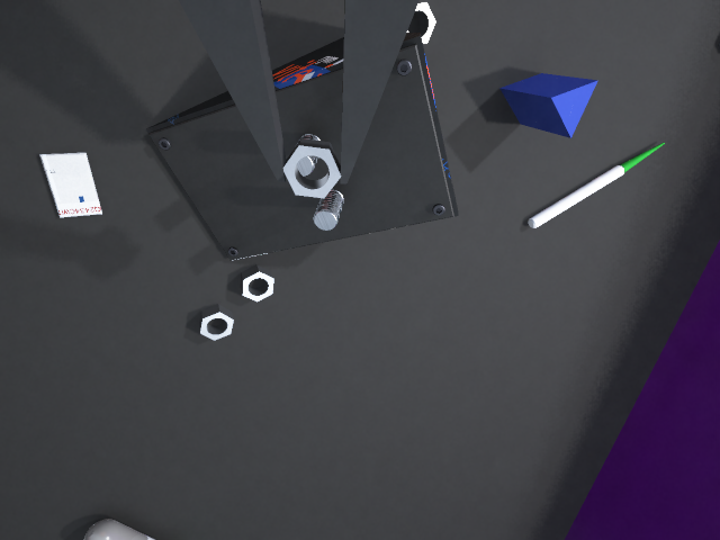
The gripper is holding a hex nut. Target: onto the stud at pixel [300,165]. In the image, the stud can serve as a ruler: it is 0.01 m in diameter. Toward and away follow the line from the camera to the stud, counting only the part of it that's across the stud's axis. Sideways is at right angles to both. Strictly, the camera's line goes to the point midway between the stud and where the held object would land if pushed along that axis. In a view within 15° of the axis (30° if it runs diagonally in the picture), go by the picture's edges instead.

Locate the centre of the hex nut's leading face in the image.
[313, 164]
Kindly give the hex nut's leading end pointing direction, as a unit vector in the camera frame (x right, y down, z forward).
[-0.02, -0.53, 0.85]
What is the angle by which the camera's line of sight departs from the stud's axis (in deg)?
31
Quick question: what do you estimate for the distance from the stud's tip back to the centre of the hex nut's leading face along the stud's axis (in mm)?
13
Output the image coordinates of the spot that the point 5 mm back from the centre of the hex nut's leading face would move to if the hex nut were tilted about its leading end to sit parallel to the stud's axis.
[310, 171]
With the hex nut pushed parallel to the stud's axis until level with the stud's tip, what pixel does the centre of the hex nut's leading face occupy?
[321, 147]
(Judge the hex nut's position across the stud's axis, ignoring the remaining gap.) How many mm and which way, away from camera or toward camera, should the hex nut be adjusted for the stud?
10 mm away from the camera.
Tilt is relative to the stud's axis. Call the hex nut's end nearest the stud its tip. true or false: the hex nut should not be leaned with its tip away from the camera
true
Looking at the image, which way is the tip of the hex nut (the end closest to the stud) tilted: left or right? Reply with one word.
left
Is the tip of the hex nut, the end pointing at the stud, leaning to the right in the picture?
No
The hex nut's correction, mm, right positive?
-4 mm
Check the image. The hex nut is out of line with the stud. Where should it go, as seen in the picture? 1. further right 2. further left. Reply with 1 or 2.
2
